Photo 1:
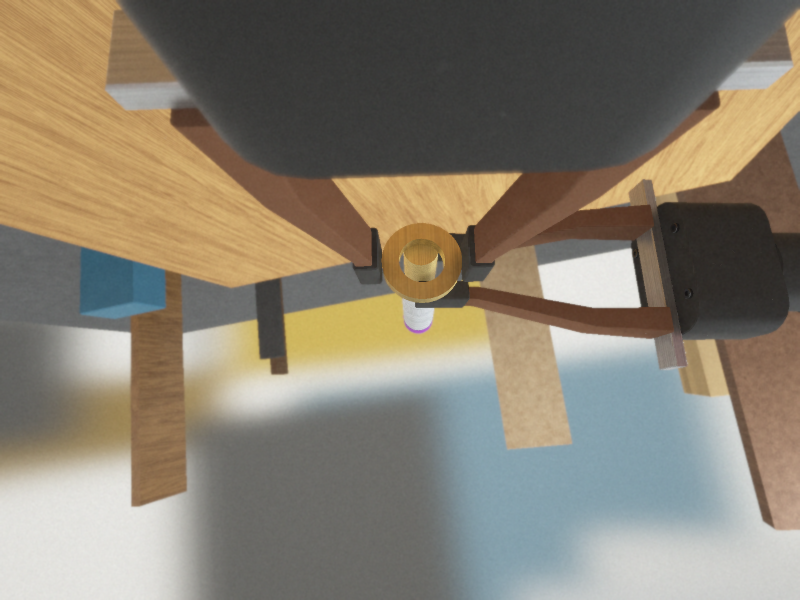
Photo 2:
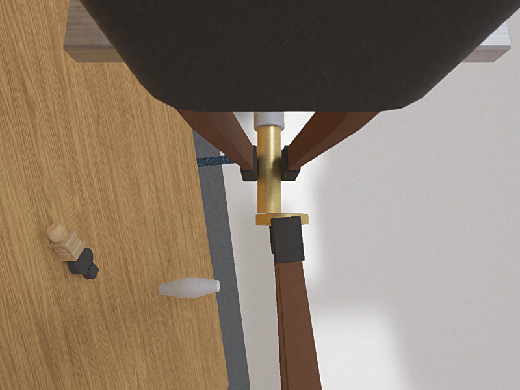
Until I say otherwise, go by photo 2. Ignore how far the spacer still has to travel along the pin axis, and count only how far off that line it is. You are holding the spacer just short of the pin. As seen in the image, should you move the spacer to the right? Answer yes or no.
No

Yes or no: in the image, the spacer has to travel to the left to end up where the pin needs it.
Yes

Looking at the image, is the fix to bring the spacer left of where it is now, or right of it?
The fix is to bring it left.

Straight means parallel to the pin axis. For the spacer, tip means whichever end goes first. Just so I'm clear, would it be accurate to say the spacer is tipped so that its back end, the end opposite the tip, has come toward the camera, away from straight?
Yes

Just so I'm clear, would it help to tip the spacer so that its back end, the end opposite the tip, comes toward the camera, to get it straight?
No
